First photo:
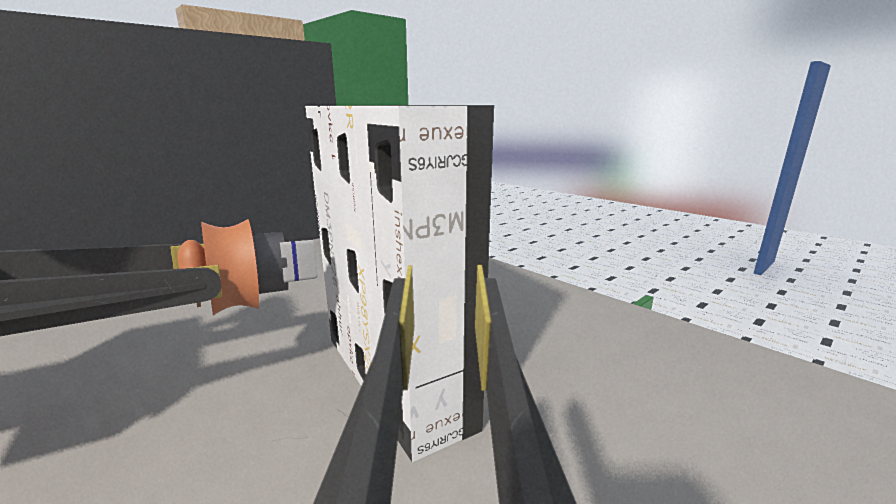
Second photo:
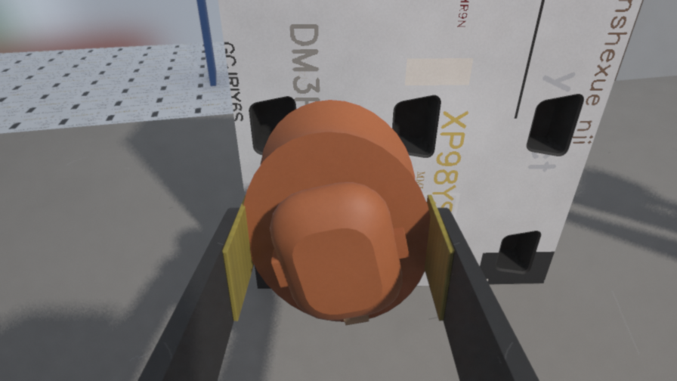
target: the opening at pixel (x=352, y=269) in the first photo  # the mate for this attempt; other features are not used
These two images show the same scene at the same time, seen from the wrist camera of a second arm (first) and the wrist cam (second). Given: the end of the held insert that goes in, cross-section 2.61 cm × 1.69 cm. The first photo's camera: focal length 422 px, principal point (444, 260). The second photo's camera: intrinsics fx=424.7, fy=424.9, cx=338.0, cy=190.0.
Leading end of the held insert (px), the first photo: (313, 258)
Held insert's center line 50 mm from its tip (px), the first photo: (232, 266)
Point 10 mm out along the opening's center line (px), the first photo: (337, 272)
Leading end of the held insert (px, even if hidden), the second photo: (338, 145)
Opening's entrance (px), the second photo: (414, 128)
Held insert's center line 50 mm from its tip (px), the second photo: (338, 211)
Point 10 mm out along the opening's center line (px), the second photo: (419, 138)
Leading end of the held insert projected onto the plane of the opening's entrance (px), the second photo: (337, 128)
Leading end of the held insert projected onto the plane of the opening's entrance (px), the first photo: (336, 254)
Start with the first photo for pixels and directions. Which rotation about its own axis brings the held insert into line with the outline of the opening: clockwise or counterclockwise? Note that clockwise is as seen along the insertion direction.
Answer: Clockwise
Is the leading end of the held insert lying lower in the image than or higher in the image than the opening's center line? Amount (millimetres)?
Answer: Higher, 11.6 mm
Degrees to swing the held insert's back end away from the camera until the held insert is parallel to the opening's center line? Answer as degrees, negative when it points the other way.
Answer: 0
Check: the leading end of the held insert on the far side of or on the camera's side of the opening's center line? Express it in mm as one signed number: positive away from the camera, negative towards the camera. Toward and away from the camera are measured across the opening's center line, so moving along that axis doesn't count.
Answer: 30.6
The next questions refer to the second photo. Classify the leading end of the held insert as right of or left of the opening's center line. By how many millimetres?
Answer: Left, 31.4 mm
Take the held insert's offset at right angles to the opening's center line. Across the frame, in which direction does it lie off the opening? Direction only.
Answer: left
